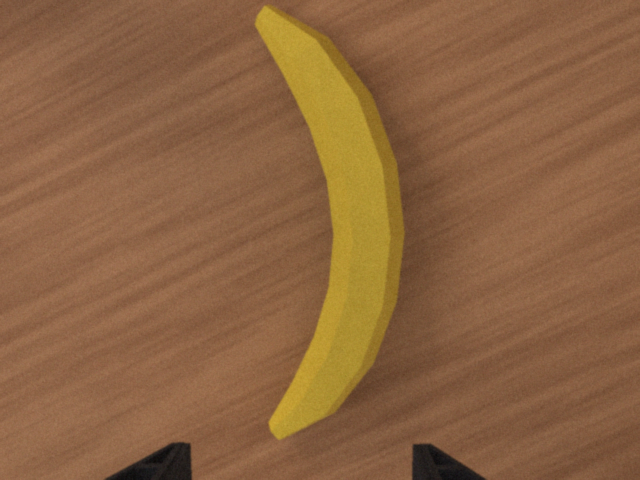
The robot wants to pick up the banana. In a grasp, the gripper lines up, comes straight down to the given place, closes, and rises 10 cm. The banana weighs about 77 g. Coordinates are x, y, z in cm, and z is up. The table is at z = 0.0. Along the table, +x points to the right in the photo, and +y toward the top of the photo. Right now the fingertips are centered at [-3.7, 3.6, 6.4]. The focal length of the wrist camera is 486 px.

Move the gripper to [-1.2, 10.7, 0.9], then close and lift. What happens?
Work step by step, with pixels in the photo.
Open fingertips: [283, 231] and [453, 230]
Their height above the table: 0.9 cm
Way in: clear.
The fingers overlap it by 1.7 cm from their tips.
Width at the pads: 2.9 cm
Once gripped, the pads press on it head-on.
Weight: about 77 g
Center of mass: [344, 233], 1.0 cm horizontally from the middle of where it's gripped
The pads can hold that.
Answer: It's held firmly, and lifts cleanly.

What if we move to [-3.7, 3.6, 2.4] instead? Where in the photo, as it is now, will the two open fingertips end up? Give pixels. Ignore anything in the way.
[220, 407] and [395, 408]

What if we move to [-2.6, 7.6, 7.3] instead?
[216, 358] and [458, 359]

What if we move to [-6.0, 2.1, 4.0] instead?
[150, 466] and [338, 467]

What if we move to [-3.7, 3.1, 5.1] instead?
[203, 458] and [405, 459]
